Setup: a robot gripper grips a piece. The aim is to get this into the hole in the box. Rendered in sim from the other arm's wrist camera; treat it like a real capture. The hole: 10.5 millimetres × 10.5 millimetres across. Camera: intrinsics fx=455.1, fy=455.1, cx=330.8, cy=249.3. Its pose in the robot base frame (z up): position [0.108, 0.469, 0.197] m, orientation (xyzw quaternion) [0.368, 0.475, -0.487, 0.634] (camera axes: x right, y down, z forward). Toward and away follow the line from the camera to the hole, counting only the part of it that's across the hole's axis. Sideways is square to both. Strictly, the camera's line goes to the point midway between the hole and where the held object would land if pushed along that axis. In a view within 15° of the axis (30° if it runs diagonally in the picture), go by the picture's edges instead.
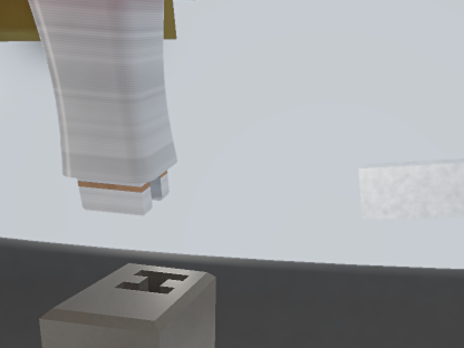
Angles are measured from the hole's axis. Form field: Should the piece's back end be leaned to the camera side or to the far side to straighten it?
The back end should be leaned 10° to the far side.
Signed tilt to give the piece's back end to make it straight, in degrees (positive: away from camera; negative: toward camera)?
+10°
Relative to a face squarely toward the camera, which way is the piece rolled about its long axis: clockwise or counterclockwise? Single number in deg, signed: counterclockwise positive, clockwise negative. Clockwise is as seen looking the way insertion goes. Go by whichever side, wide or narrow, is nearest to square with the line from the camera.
-29
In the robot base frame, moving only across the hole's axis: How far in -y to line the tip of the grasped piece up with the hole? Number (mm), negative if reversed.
7.6
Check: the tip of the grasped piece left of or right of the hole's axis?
left
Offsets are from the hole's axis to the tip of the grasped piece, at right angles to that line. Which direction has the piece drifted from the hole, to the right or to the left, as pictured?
It has drifted to the left.
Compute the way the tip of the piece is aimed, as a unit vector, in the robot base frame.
[0.96, -0.18, 0.20]
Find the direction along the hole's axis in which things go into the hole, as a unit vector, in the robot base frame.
[0.99, 0.00, 0.17]
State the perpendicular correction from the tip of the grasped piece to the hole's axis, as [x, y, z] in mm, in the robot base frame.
[-0.2, -7.6, 1.1]
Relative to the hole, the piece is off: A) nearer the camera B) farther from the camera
A
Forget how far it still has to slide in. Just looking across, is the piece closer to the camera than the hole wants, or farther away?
closer
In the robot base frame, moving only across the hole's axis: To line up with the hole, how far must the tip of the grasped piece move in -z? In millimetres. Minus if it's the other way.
-1.1
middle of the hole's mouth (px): (153, 281)
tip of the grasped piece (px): (128, 202)
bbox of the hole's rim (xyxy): [117, 270, 187, 293]
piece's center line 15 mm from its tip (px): (116, 113)
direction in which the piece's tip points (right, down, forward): [-0.07, 0.88, 0.46]
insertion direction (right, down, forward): [-0.09, 0.95, 0.29]
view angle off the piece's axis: 69°
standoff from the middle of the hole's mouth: 17.5 mm
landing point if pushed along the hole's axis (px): (132, 295)
